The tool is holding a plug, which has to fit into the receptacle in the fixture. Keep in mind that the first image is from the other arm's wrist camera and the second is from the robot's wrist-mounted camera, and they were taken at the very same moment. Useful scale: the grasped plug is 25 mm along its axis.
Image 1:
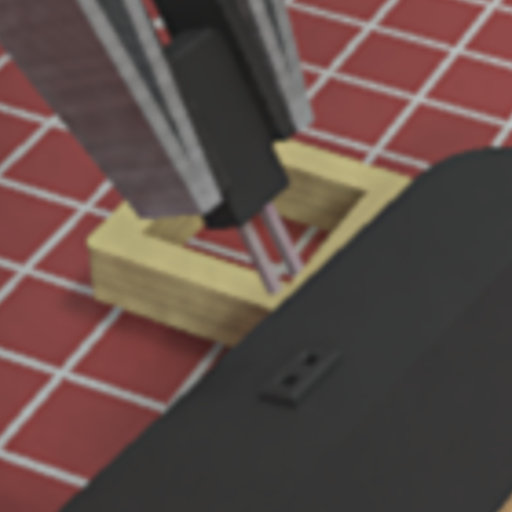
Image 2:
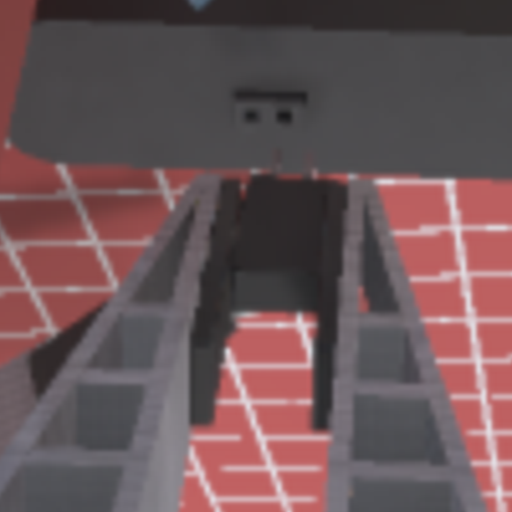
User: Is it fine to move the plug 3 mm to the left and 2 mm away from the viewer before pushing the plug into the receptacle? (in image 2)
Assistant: No. Tilt the plug's tail end 12° away from the viewer, pivoting on its tip. Then make that move, and slide it straight in.
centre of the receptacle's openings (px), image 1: (298,368)
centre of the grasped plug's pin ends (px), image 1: (286,281)
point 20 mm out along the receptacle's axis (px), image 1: (246,188)
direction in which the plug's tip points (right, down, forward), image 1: [0.36, 0.83, 0.43]
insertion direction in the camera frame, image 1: [0.17, 0.82, 0.54]
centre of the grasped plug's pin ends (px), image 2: (294,154)
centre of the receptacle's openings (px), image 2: (268,116)
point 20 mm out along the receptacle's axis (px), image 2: (252,252)
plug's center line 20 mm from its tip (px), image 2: (279,262)
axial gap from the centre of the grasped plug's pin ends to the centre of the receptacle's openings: 8 mm
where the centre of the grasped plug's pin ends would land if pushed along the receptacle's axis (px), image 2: (298,106)
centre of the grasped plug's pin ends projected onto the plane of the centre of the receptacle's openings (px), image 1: (304,346)

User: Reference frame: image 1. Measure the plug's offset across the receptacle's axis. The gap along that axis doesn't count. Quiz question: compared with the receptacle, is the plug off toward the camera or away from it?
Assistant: Away from it

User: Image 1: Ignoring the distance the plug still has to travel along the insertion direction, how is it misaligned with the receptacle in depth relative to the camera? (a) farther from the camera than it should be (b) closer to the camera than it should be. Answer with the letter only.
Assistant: a

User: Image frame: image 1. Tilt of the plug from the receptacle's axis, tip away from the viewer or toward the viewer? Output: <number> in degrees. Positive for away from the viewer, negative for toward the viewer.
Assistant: -9
